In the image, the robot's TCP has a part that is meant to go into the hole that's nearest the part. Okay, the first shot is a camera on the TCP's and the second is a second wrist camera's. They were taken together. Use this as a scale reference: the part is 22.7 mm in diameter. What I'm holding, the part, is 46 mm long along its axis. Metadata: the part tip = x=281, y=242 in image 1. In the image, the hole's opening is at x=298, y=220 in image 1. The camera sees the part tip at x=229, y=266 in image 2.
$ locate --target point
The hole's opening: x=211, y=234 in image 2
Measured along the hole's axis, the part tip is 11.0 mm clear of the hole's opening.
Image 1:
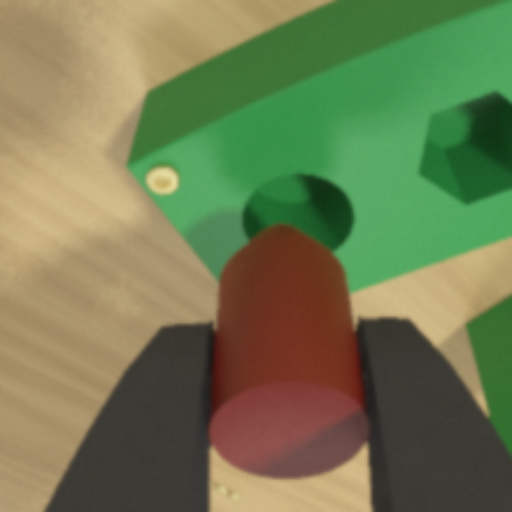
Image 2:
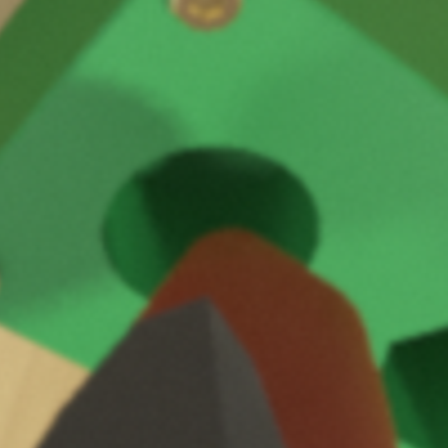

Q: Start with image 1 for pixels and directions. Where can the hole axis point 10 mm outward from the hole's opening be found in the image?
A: x=300, y=251

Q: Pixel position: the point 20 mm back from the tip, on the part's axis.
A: x=284, y=312

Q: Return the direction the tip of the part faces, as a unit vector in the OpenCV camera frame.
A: [0.03, -0.73, 0.68]

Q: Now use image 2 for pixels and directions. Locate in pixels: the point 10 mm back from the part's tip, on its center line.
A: x=240, y=334

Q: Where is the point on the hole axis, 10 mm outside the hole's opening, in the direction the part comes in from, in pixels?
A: x=215, y=296

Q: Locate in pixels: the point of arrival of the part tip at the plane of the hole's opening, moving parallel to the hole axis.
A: x=223, y=198

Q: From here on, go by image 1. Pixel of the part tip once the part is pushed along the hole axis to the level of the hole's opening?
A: x=279, y=208

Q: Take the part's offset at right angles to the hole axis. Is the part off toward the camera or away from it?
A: toward

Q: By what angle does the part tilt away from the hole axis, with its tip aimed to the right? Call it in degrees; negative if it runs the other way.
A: -0.4

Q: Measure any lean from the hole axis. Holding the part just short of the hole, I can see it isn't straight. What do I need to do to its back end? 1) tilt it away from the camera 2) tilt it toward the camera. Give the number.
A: 1

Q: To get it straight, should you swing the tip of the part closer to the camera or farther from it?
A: closer
